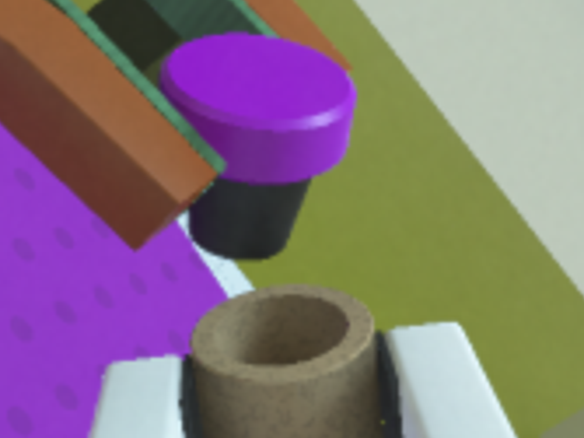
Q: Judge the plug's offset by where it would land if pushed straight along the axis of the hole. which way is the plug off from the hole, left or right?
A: left
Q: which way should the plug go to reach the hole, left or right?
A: right
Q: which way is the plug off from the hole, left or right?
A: left
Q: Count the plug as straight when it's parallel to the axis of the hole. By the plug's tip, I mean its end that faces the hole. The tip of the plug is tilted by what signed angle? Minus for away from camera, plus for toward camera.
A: -9°
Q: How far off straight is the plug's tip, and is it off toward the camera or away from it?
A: 9°, away from the camera
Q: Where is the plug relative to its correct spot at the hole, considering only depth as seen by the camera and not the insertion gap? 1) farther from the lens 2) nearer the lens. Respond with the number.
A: 1
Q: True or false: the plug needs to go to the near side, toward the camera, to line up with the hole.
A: True
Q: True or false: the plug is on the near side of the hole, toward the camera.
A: False
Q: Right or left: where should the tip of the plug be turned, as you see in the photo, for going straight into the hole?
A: right
